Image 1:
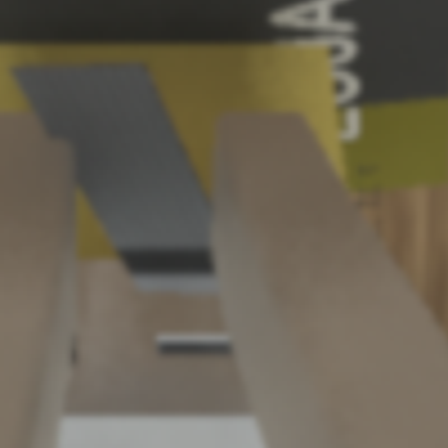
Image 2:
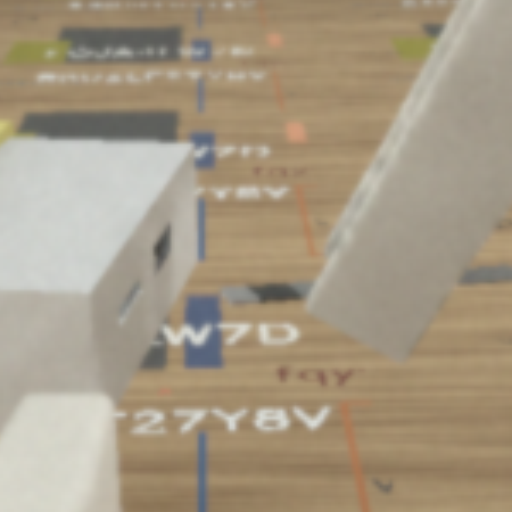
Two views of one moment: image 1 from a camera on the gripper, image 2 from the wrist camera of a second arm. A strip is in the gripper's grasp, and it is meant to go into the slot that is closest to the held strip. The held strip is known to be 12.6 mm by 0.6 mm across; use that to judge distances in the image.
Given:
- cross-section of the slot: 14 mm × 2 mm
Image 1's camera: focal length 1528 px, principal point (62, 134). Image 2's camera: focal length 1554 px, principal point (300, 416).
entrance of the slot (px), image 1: (217, 345)
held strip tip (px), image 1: (194, 290)
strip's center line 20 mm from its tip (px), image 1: (147, 200)
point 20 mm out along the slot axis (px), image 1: (233, 259)
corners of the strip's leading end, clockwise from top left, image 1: (140, 286), (250, 288), (249, 293), (139, 291)
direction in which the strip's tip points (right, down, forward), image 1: [0.31, 0.53, 0.79]
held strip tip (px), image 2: (225, 296)
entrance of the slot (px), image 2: (130, 299)
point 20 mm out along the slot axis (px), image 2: (271, 305)
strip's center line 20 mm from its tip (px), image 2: (362, 285)
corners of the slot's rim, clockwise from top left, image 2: (140, 276), (141, 289), (120, 324), (119, 310)
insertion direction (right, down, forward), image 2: [-0.99, -0.05, 0.11]
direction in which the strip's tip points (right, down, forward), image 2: [-0.98, 0.10, -0.17]
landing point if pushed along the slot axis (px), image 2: (136, 292)
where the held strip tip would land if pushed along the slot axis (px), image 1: (186, 343)
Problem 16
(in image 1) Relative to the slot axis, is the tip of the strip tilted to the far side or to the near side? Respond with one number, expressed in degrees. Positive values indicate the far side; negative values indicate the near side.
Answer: 5
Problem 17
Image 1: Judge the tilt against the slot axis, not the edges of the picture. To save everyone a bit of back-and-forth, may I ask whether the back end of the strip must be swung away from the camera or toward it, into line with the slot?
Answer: Away
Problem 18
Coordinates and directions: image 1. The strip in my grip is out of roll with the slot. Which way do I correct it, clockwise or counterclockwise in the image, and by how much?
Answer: Counterclockwise, by 11°.
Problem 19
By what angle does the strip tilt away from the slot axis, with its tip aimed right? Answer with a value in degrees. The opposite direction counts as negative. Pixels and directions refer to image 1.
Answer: 17
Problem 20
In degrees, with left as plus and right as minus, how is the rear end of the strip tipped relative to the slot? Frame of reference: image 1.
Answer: +17°
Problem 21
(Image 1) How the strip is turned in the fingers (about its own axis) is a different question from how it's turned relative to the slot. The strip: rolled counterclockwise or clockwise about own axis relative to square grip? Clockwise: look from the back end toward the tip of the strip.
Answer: clockwise
